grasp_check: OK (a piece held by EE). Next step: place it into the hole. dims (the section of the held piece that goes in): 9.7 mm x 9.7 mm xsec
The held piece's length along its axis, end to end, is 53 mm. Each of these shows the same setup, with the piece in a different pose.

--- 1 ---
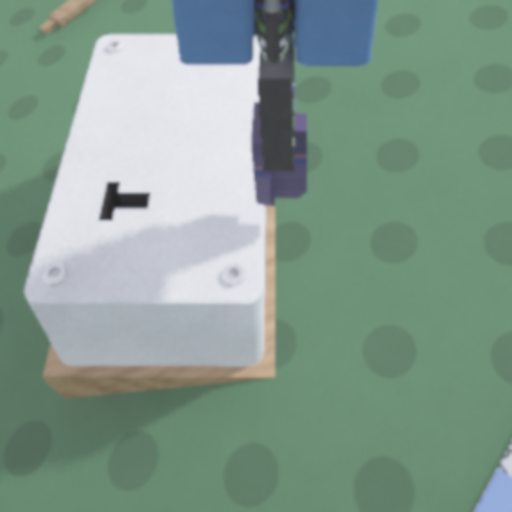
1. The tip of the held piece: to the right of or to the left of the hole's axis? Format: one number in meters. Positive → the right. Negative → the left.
+0.032
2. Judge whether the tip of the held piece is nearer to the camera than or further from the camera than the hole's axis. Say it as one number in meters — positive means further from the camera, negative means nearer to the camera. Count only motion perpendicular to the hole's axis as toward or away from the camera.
-0.010
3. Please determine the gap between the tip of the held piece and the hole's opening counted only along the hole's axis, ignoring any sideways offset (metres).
0.008 m

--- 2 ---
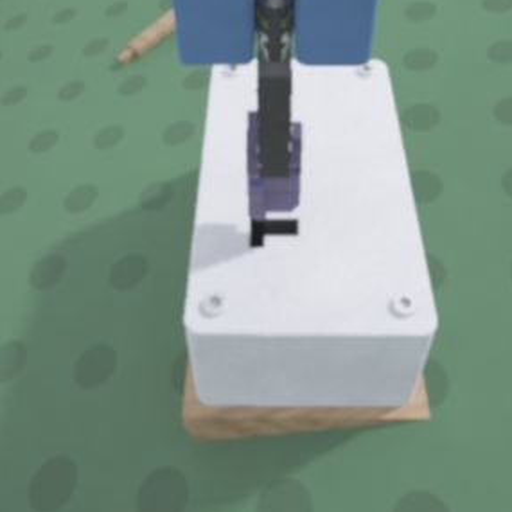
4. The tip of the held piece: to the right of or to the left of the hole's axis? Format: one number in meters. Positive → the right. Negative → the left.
0.000
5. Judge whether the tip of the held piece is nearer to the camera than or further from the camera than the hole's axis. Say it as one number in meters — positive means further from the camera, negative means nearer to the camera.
0.000
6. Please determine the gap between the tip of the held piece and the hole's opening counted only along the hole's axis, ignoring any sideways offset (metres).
0.007 m

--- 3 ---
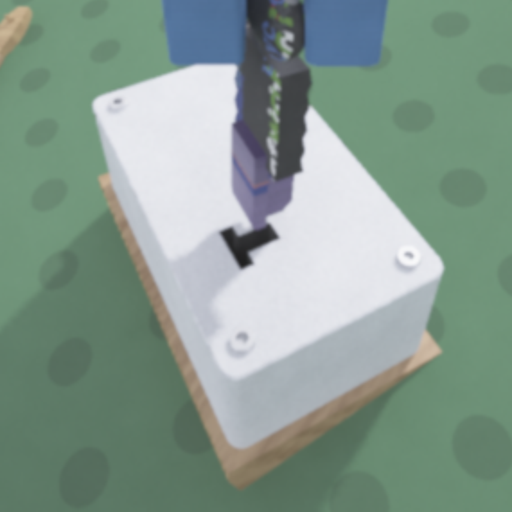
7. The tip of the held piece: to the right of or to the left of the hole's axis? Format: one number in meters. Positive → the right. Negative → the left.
+0.002
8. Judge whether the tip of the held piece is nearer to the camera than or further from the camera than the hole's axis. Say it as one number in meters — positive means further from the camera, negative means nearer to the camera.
+0.004
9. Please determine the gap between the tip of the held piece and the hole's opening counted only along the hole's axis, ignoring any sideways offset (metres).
0.003 m

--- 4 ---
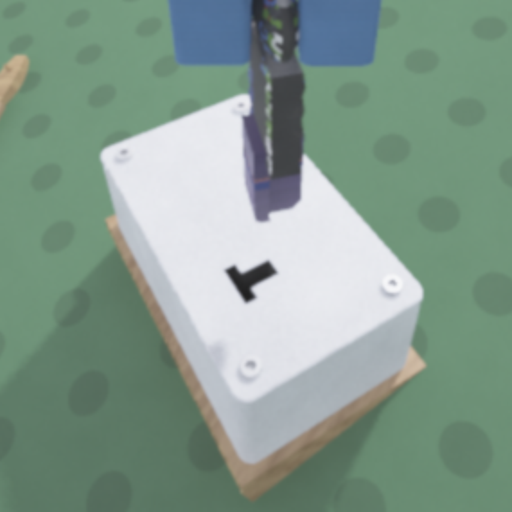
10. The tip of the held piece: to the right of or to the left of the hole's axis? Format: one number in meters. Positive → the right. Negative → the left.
+0.005
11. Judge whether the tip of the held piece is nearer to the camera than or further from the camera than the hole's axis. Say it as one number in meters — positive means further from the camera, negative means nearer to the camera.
+0.001
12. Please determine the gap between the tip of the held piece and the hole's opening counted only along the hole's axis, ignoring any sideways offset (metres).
0.022 m
